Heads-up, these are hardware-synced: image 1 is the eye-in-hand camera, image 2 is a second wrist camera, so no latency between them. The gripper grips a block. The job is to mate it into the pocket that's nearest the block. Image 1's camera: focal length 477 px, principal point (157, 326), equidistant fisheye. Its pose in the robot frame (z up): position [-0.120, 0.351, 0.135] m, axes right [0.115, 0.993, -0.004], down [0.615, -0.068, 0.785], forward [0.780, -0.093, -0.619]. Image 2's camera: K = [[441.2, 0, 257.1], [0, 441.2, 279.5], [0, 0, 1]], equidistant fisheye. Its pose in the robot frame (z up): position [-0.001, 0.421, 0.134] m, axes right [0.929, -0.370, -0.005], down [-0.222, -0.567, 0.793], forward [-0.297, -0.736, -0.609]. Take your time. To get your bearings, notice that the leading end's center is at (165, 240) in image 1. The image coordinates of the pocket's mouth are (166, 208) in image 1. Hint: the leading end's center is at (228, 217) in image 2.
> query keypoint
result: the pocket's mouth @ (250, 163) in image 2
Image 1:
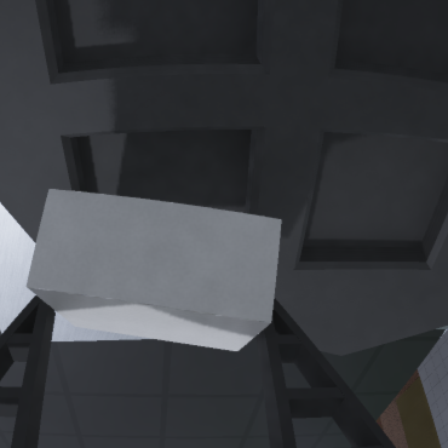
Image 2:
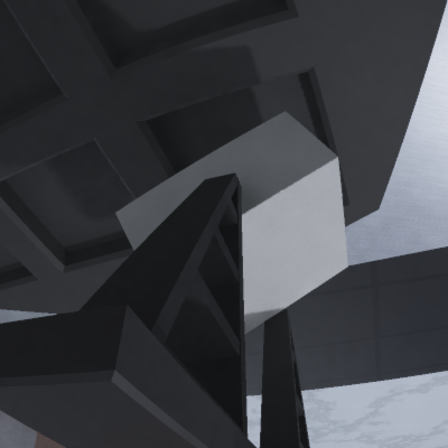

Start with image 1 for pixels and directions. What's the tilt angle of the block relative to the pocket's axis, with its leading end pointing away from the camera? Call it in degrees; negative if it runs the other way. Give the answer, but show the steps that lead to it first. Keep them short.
If it were straight, the block would be seen about 41° from end-on
It's seen about 71° from end-on
Its back end leans 71 - 41 = 30° away from the camera, so its leading end points towards the camera
Final answer: -30

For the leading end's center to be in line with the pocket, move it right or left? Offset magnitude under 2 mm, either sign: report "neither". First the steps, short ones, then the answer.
Leading end at (165, 240), pocket at (166, 208)
Gap along the axis ≈ 21.5 mm
Pushed straight in, it lands at (164, 190)
Its miss has a component of 1.7 px left
Scale that way ≈ 3.5 px/mm
Offset = 1.7 / 3.5 = 0.5 mm
Final answer: neither

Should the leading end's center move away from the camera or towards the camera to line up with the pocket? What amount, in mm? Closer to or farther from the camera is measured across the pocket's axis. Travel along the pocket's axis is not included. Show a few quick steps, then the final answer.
Image 1: leading end at (165, 240), pocket at (166, 208)
Image 2: leading end at (228, 217), pocket at (250, 163)
Let g be the gap along the axis, d the offset away from image 1's camera, and s the offset to the right in image 1
s ≈ -0.5 mm
In image 1 it looks 8.0 mm out along the axis: 0.61 g + 0.79 d = 8.0
In image 2 it looks 15.0 mm out along the axis: 0.61 g - 0.25 d - 0.75 s = 15.0
Solving: g = 21.4 mm, d = -6.4 mm
Final answer: away, 6.4 mm

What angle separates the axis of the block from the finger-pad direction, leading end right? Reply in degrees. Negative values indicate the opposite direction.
9

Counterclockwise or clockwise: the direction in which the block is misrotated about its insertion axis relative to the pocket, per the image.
clockwise

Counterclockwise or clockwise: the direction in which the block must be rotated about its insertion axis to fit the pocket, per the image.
counterclockwise
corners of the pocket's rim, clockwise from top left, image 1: (69, 141), (257, 133), (244, 266), (95, 271)
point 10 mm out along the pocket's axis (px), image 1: (167, 230)
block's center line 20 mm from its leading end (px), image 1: (152, 318)
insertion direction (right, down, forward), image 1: [0.00, -0.79, 0.62]
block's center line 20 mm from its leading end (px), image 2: (264, 265)
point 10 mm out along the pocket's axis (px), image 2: (250, 184)
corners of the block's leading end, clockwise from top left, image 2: (115, 212), (285, 110), (309, 222), (185, 300)
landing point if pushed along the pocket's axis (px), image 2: (231, 169)
